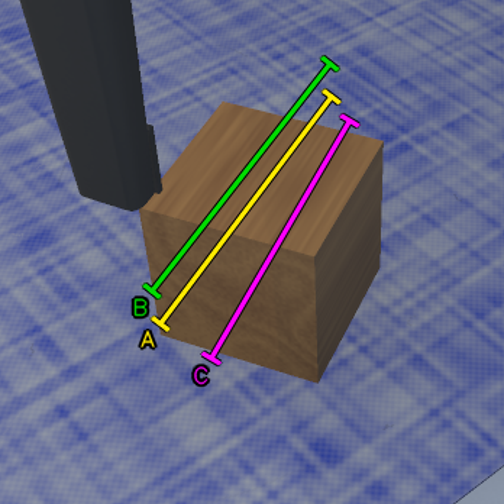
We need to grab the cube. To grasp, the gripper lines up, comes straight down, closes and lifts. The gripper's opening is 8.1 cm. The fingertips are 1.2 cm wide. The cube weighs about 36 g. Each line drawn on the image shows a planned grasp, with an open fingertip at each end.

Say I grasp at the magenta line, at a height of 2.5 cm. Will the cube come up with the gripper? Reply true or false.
true
